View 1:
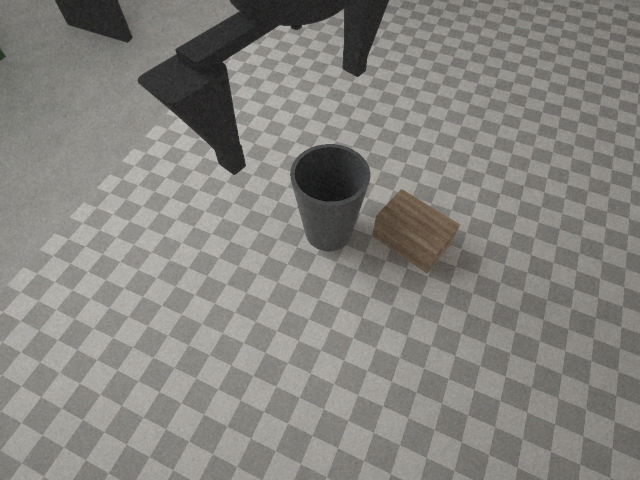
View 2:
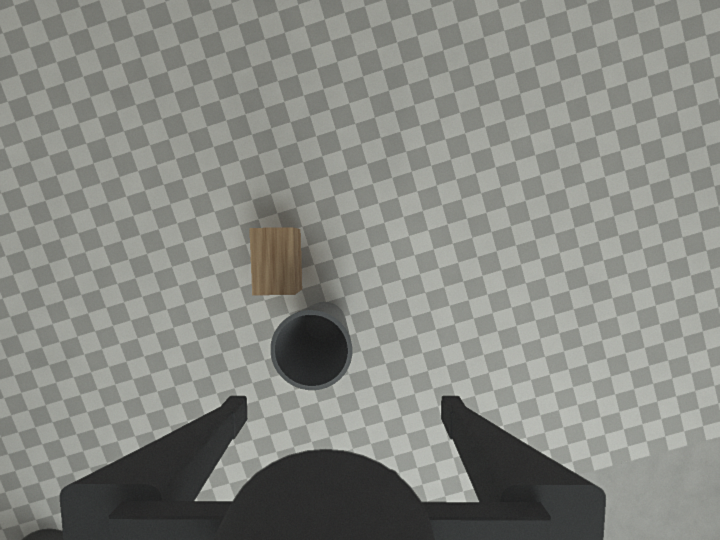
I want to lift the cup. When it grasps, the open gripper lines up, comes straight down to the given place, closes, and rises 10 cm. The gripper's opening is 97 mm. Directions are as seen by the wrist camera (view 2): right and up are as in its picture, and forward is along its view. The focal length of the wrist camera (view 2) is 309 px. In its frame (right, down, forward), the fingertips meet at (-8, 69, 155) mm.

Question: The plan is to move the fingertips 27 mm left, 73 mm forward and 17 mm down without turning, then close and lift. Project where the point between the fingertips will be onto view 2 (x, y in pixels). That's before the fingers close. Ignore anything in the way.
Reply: (312, 386)

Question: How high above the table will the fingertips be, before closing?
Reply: 88 mm

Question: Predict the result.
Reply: The fingers miss it, and close on air.

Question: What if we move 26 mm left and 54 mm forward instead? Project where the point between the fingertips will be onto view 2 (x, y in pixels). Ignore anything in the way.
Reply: (310, 372)

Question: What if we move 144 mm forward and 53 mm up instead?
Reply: (351, 286)

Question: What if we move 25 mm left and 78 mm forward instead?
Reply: (315, 361)

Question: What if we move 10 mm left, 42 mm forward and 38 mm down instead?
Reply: (331, 437)
